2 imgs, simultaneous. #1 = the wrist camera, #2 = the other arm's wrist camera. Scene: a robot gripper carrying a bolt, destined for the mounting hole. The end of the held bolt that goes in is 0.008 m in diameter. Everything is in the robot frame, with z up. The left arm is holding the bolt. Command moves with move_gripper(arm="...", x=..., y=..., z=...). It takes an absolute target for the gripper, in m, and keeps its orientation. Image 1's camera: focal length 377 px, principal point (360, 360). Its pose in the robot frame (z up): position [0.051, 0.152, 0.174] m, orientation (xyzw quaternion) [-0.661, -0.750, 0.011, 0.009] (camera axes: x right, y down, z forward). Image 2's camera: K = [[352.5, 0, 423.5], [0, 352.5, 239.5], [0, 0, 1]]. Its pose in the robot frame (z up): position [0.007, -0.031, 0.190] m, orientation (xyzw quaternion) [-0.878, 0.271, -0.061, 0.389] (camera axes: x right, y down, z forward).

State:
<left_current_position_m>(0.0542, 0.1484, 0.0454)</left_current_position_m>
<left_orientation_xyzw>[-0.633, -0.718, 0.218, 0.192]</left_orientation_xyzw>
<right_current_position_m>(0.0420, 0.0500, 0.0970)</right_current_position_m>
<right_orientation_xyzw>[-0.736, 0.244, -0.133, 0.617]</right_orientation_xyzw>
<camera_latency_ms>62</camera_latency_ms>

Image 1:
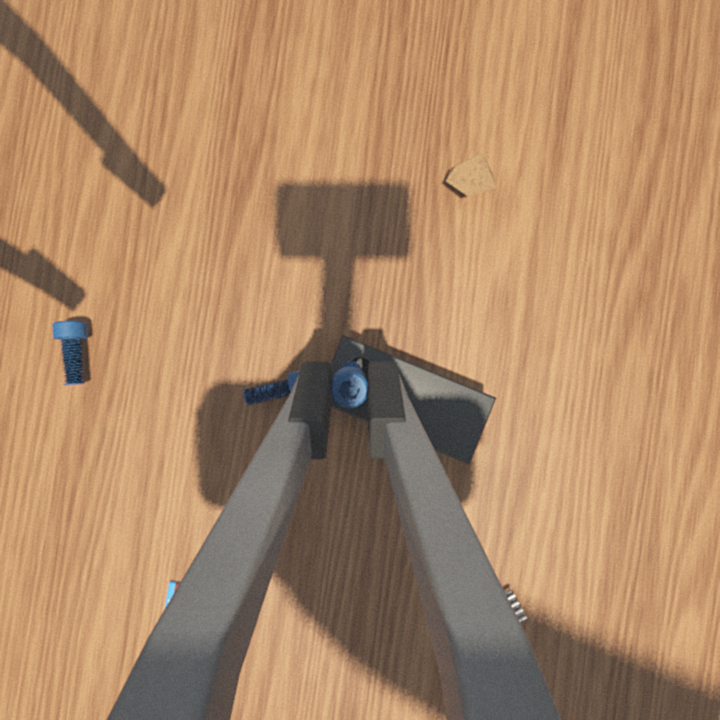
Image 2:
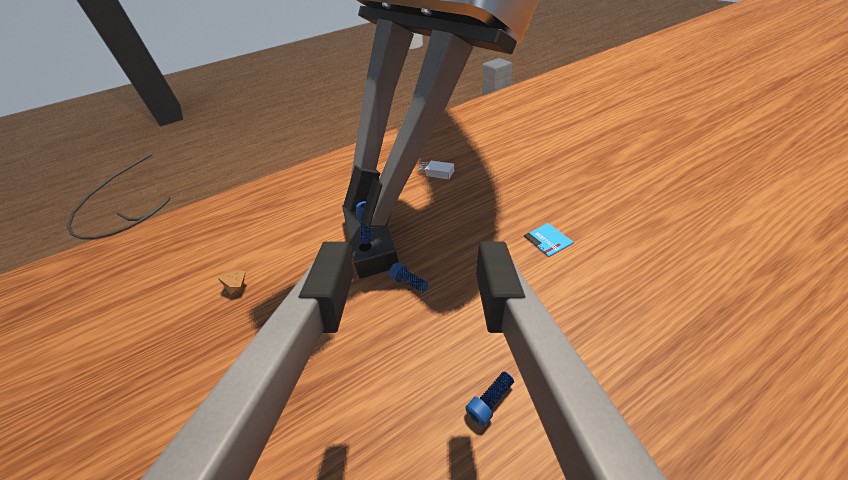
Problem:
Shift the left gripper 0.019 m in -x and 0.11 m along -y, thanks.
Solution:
move_gripper(arm="left", x=0.0352, y=0.0384, z=0.0454)

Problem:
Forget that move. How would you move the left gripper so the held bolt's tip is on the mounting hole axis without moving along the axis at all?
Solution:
move_gripper(arm="left", x=0.0530, y=0.1517, z=0.0454)
